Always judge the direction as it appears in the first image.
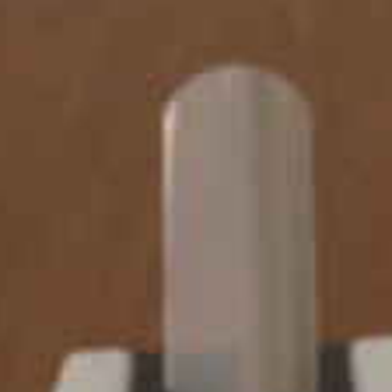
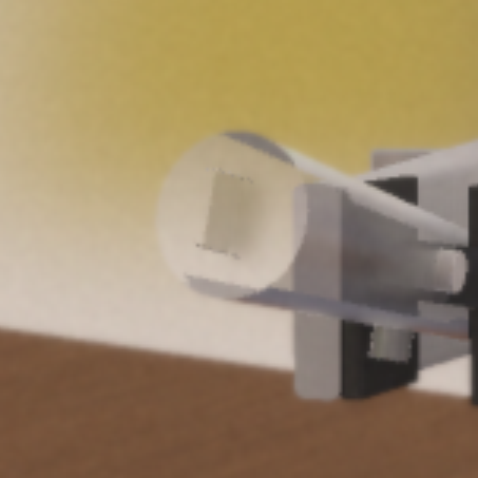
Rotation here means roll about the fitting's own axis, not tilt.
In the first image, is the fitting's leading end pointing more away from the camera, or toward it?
away
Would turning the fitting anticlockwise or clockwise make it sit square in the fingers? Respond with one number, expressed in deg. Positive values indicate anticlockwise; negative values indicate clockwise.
-6
